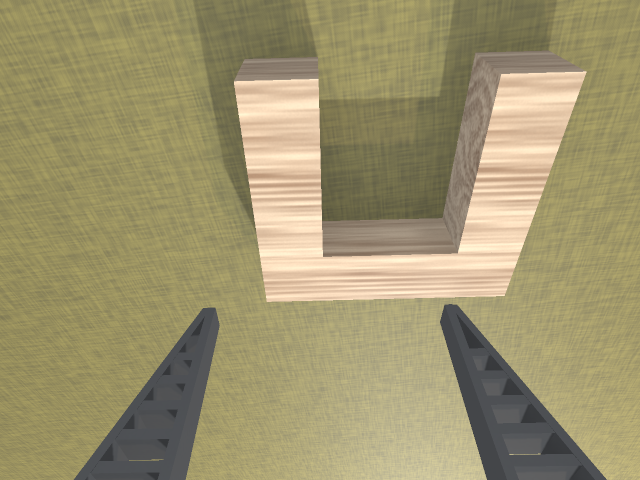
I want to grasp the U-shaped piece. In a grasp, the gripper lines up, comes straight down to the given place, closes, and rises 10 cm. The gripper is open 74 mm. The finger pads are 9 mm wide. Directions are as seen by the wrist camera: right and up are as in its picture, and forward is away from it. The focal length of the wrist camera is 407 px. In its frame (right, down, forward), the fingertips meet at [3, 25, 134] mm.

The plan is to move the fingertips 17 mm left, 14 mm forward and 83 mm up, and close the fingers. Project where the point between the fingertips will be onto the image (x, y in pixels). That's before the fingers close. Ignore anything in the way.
[282, 80]

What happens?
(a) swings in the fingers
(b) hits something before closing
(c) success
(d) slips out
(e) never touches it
c
